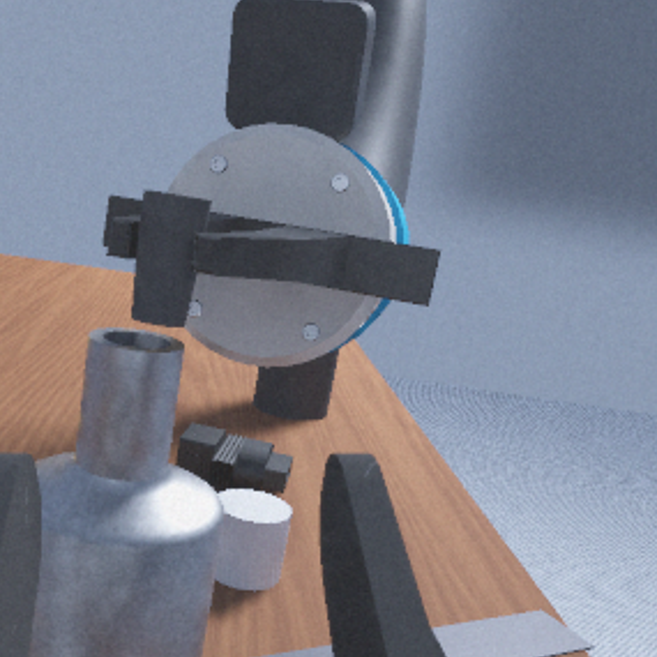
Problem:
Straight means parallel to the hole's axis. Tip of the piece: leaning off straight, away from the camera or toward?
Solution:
Toward
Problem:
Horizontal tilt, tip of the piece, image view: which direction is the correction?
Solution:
Right
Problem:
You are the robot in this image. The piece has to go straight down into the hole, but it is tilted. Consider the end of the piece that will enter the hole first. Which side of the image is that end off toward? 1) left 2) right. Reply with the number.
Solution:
1
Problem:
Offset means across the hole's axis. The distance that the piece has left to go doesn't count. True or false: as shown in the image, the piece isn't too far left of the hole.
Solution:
True
